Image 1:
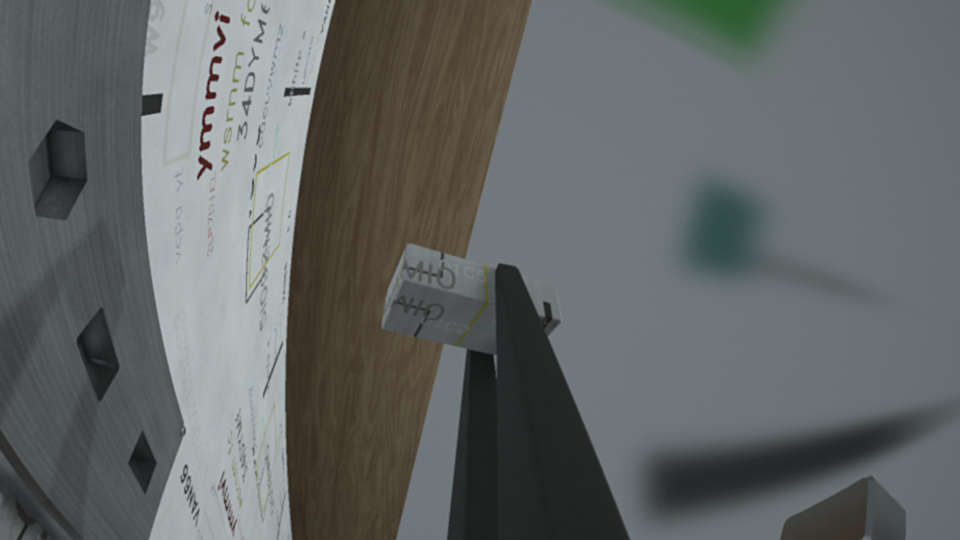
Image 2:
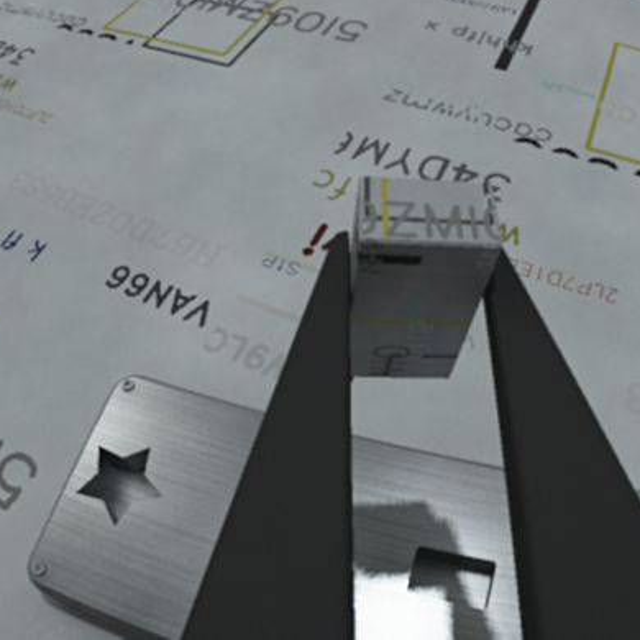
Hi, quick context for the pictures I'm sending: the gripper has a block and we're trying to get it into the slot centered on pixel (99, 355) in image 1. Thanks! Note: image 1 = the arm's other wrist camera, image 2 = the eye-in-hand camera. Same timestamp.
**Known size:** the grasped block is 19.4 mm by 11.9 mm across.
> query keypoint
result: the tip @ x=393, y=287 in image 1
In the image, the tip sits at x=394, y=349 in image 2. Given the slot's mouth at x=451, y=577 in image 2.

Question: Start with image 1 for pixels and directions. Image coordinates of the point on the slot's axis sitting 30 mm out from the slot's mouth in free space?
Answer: x=203, y=382

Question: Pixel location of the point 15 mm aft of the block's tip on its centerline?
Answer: x=453, y=302

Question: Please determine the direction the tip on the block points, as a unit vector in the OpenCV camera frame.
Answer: [-0.92, -0.26, -0.29]

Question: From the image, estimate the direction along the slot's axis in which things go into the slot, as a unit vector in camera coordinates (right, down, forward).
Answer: [-0.96, -0.16, -0.24]

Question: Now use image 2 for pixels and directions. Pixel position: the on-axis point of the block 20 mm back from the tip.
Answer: x=410, y=288

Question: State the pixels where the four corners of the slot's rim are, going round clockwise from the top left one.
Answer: x=417, y=545, x=497, y=561, x=487, y=609, x=405, y=592

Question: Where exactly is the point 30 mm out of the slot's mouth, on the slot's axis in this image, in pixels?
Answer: x=463, y=545

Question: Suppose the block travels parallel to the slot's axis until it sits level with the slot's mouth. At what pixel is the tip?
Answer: x=392, y=488

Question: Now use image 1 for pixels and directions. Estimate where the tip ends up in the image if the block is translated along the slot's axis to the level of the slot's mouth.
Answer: x=123, y=240

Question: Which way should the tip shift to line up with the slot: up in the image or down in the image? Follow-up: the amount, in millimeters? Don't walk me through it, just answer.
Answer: 29.0 mm down

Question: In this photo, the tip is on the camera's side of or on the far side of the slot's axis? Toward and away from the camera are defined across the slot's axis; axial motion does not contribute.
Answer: far side

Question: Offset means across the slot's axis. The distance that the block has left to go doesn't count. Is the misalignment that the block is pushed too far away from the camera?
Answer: Yes

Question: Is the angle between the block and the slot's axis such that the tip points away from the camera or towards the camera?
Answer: towards

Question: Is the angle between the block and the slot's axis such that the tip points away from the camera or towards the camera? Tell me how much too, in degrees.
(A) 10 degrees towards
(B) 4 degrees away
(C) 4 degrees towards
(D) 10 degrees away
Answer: C

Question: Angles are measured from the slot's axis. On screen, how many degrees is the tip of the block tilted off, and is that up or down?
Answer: 5°, up

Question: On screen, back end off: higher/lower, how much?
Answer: Lower, 5°

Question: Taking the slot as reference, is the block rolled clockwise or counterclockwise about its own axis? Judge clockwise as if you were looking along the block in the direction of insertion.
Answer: counterclockwise

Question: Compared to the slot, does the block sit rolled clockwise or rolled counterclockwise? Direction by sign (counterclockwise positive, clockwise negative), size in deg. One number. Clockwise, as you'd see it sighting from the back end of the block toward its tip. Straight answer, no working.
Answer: 17

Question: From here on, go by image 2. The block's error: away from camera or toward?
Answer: Away from the camera.

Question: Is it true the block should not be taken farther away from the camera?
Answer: Yes

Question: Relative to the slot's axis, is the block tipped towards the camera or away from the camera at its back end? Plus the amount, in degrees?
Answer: 1 degree towards
